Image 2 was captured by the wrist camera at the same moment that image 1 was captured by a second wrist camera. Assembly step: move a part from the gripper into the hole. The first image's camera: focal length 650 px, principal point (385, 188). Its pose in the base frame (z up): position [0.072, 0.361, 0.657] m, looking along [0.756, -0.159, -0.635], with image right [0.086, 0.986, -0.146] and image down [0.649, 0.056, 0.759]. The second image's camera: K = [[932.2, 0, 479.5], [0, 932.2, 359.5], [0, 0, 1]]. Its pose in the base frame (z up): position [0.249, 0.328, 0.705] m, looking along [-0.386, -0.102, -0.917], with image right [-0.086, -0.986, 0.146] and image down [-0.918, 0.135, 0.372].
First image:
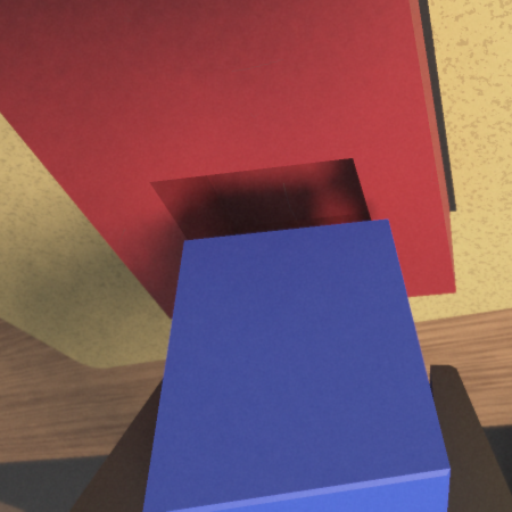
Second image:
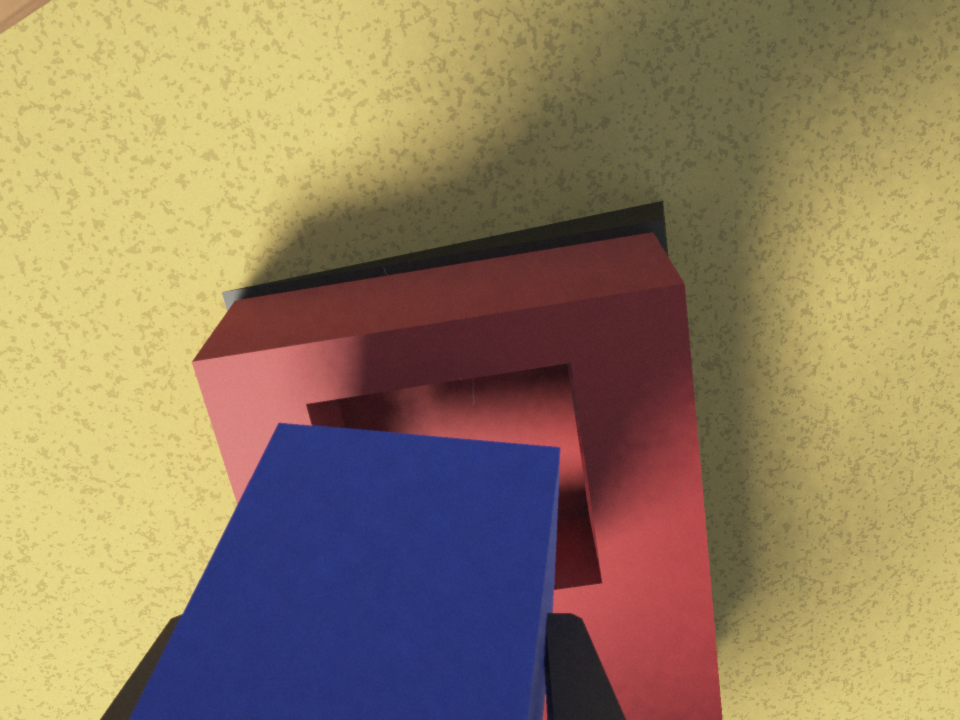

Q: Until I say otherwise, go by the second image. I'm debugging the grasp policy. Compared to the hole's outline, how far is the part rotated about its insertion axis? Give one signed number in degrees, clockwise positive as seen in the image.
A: 10°
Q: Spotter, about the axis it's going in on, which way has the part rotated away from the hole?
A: Clockwise
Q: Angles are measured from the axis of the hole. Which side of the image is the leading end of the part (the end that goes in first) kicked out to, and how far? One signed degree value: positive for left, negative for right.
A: -8°
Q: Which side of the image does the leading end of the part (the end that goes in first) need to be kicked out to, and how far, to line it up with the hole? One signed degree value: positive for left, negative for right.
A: 8°
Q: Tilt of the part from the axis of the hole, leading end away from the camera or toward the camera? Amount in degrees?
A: toward, 13°
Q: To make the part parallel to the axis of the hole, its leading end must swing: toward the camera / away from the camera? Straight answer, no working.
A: away
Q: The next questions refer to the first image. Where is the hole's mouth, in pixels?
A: (279, 233)
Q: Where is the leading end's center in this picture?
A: (297, 299)
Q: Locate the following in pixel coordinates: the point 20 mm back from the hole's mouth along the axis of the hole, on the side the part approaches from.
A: (267, 321)
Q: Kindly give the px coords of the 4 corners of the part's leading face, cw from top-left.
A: (188, 240), (385, 219), (388, 347), (221, 369)
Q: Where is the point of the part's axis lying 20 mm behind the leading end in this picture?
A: (302, 384)
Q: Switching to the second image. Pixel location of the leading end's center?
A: (424, 531)
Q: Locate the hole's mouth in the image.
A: (460, 497)
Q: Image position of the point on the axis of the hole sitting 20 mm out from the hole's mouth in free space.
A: (457, 579)
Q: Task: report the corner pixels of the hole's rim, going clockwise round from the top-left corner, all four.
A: (305, 403), (570, 362), (602, 583), (363, 616)
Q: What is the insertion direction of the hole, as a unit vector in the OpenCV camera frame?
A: [0.00, -0.40, 0.92]
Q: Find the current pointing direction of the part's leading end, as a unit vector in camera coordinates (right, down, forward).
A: [0.15, -0.59, 0.80]
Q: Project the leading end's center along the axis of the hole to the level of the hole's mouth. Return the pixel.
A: (429, 480)
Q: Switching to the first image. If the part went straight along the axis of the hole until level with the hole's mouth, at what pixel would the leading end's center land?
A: (303, 242)
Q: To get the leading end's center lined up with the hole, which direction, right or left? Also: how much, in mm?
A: left, 5 mm
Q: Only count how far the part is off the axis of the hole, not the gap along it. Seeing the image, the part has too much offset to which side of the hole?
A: The right
